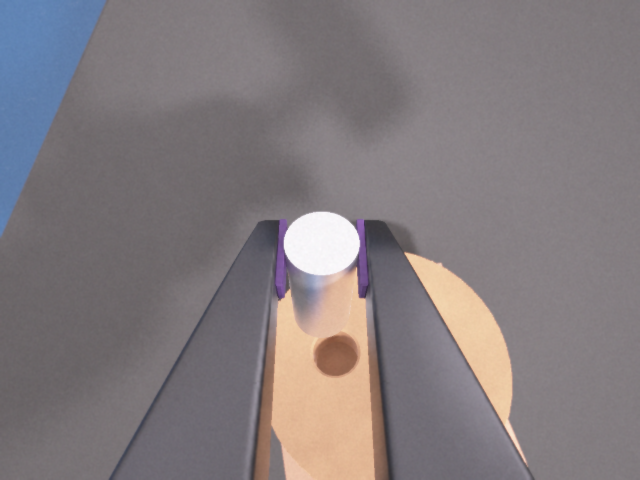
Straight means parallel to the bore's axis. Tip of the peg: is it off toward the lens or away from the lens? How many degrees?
Toward the lens, 2°
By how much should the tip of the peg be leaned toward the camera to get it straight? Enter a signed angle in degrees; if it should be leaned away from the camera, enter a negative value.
-2°
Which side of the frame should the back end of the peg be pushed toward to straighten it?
Left
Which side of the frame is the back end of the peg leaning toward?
Right
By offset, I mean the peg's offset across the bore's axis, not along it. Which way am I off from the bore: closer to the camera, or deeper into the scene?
Deeper into the scene.
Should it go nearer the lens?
Yes
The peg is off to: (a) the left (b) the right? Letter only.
a
